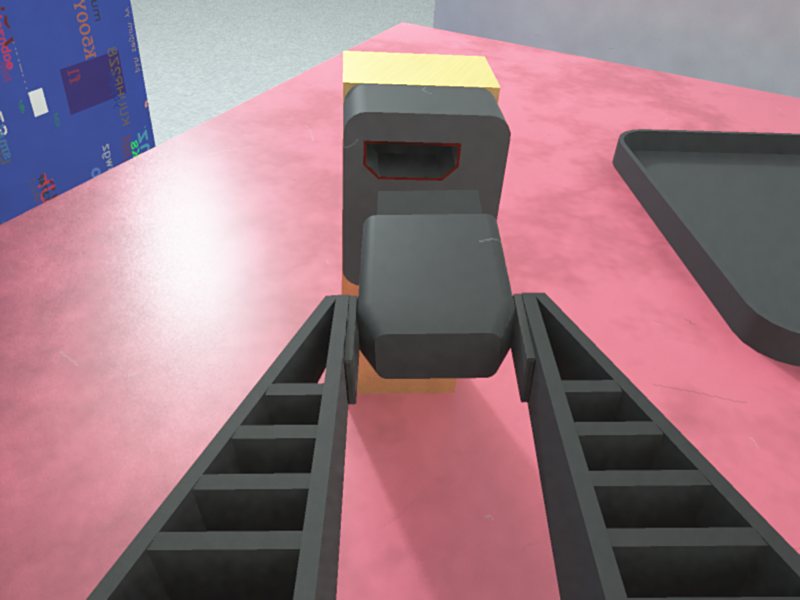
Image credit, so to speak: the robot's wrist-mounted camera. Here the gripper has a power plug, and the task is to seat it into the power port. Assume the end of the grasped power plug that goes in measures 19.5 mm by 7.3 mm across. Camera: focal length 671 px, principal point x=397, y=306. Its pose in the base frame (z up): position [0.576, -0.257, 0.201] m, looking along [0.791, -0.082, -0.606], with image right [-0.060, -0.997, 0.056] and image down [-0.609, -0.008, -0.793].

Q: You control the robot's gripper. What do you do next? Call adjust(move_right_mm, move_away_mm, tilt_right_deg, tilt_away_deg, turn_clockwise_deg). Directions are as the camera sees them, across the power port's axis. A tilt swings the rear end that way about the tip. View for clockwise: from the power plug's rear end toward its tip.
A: adjust(-1.6, -1.4, 4, -2, 4)
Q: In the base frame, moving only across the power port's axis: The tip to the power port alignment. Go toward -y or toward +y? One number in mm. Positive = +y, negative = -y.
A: 2
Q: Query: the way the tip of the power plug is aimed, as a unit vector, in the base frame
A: [1.00, -0.06, 0.04]
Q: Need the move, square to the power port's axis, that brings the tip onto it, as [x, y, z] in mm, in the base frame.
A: [0.0, 1.9, 1.0]
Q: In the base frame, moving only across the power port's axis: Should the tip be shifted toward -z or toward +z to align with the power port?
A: +z
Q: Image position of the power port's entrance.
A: x=411, y=161
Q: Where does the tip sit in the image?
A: x=427, y=206
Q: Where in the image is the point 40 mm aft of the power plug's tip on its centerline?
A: x=436, y=342
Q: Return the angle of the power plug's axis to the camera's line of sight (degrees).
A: 31°
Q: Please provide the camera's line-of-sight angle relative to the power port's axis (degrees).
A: 26°
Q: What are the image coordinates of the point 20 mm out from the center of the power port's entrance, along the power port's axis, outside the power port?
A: x=419, y=206
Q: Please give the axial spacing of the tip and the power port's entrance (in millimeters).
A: 18 mm
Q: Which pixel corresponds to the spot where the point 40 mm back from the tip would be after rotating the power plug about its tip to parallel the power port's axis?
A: x=453, y=335
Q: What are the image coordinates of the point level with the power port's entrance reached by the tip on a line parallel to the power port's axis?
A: x=419, y=165
